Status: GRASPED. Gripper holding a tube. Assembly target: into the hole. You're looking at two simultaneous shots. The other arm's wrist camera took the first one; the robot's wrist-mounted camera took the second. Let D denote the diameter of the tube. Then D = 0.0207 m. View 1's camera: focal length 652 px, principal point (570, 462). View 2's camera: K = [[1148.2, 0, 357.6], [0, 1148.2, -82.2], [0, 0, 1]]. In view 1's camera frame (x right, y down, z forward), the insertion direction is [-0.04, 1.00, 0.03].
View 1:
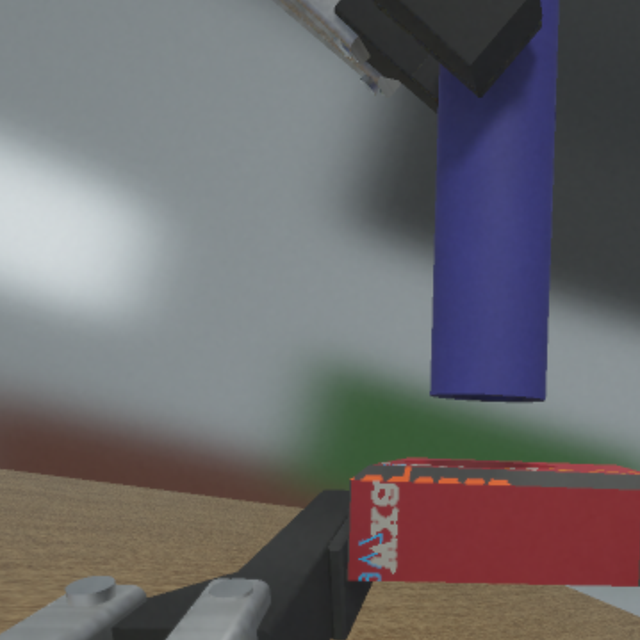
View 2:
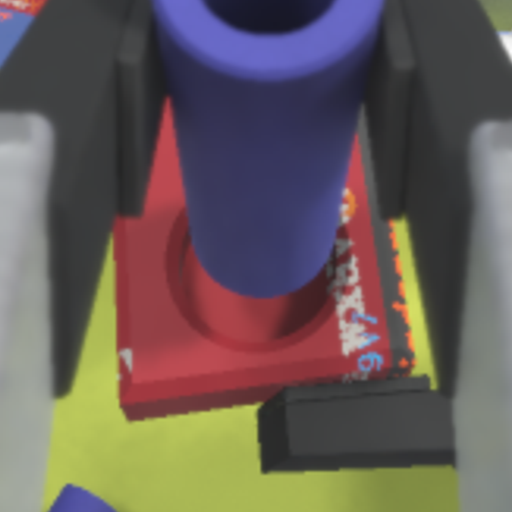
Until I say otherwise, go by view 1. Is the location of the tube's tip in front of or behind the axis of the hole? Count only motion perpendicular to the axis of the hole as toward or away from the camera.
In front
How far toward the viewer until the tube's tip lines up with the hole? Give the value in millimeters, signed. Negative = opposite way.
-0.8
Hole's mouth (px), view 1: (480, 464)
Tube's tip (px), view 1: (488, 398)
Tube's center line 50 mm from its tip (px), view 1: (497, 117)
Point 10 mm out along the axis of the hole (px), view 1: (482, 409)
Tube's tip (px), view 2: (263, 224)
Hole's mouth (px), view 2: (258, 256)
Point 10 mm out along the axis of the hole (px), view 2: (259, 236)
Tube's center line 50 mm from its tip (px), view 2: (266, 80)
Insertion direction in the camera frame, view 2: [-0.08, 0.53, 0.84]
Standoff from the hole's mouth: 12.0 mm
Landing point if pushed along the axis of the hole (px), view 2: (262, 248)
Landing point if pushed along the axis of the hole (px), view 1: (486, 464)
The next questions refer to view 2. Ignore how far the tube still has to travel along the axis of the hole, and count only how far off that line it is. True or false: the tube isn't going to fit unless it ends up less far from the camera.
True
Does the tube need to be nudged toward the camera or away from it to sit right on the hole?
Toward it
